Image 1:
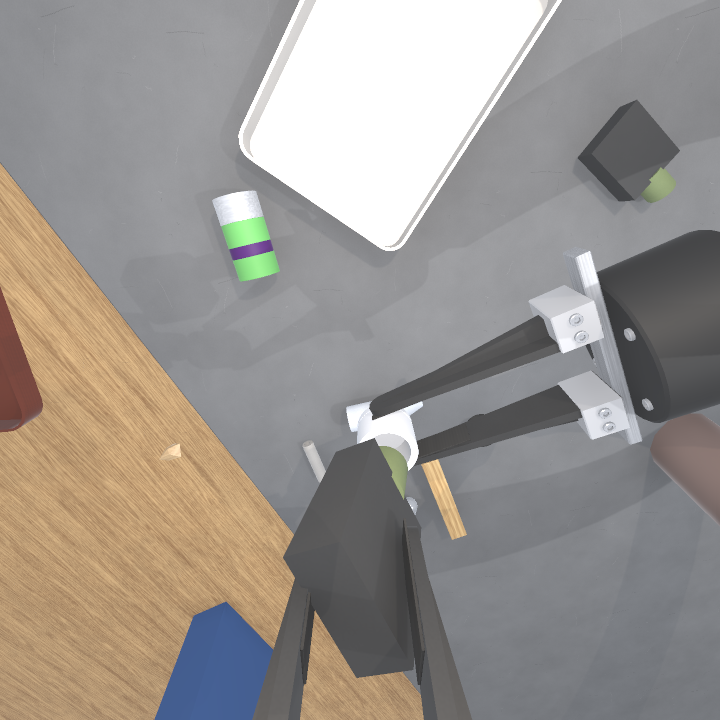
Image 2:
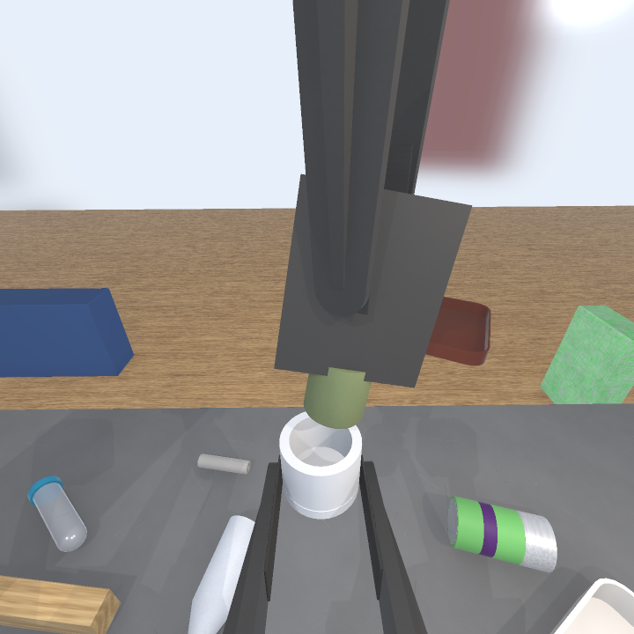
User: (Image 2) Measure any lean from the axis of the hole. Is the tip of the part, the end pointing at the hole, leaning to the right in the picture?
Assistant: No

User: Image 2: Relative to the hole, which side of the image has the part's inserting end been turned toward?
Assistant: Left

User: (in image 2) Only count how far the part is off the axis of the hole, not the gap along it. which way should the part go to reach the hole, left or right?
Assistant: left

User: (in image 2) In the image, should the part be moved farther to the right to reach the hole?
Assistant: No

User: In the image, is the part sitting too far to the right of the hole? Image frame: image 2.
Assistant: Yes

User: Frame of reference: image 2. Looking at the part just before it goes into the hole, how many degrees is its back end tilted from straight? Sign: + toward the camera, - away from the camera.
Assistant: -8°
